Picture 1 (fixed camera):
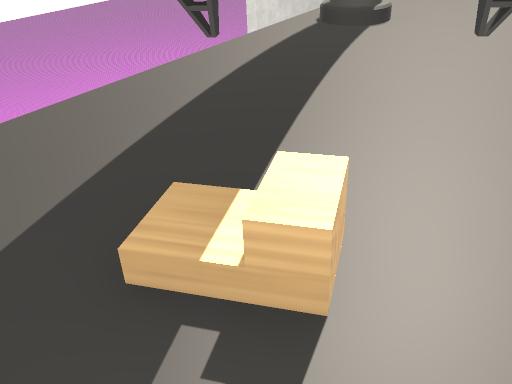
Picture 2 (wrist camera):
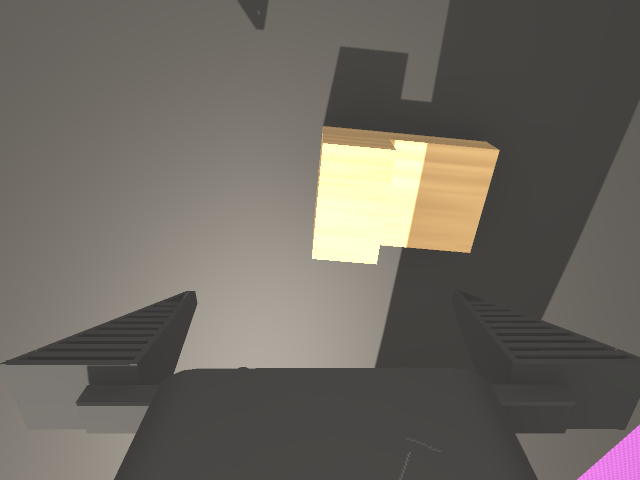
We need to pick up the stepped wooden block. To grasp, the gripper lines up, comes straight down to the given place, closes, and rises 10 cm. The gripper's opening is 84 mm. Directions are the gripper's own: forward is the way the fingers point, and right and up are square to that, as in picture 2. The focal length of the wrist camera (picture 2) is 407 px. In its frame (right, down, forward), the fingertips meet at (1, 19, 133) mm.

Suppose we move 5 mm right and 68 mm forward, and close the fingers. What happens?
It's held firmly, and lifts cleanly.

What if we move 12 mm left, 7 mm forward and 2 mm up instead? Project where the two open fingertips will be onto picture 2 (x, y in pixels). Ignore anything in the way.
(166, 281) and (411, 280)

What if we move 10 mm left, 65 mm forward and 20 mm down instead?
(219, 257) and (389, 257)
